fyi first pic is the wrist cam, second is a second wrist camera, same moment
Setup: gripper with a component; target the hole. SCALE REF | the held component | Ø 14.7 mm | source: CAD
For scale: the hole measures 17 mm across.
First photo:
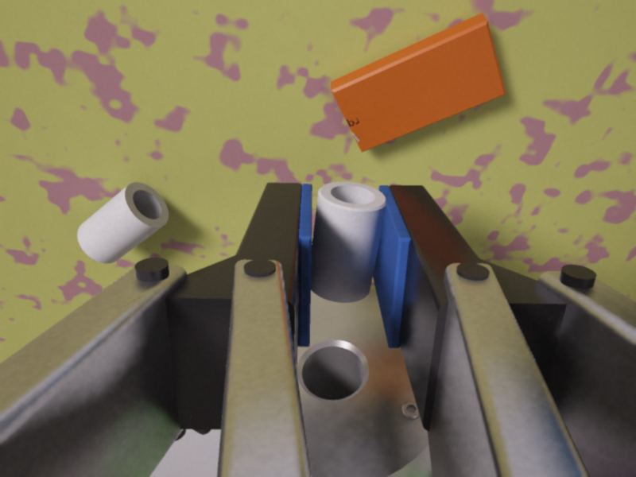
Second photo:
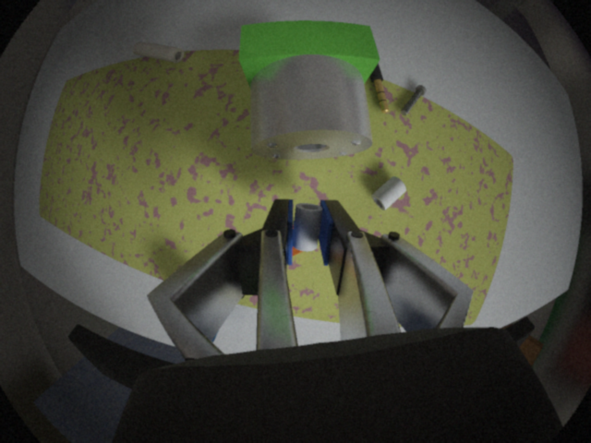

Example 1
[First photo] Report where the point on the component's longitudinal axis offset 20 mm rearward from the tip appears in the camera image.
x=351, y=206

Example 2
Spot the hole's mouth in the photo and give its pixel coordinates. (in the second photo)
x=311, y=148

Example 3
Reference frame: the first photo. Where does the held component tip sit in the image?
x=338, y=284

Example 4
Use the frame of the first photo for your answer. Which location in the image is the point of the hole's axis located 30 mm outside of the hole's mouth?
x=328, y=294

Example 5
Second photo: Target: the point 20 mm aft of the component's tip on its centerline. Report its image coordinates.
x=304, y=240

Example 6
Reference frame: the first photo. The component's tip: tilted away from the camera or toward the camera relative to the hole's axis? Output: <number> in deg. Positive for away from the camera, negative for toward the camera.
-13

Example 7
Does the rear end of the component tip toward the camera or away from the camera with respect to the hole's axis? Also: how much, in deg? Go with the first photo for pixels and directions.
Away, 13 deg

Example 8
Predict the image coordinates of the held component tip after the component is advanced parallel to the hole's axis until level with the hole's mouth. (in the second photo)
x=306, y=149

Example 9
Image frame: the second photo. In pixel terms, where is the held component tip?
x=309, y=206

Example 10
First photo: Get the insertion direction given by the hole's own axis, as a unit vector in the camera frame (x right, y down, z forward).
[0.05, 0.74, 0.67]

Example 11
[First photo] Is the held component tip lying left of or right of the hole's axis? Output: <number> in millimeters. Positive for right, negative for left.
3

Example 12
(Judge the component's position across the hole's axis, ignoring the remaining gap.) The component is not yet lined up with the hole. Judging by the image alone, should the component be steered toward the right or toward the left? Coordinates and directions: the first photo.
Toward the left

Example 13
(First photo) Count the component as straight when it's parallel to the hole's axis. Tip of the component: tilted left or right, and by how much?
Left by 9°

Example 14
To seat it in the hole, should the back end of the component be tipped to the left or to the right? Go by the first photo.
left

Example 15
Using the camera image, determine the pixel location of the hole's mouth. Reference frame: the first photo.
x=332, y=369

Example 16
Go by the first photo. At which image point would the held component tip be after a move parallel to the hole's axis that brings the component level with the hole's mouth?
x=341, y=361

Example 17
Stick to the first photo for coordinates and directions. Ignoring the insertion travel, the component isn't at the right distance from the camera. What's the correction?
Bring it closer to the camera.

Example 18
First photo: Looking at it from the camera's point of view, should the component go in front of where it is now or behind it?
front

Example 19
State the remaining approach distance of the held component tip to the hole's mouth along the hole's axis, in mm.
31 mm

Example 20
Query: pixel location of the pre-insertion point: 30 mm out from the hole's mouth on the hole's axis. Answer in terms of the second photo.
x=314, y=205

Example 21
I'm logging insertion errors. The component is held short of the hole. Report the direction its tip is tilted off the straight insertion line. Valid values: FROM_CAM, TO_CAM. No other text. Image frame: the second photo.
TO_CAM

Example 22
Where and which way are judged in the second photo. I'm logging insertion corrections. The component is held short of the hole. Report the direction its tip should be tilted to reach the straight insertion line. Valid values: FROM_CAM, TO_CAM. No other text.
FROM_CAM
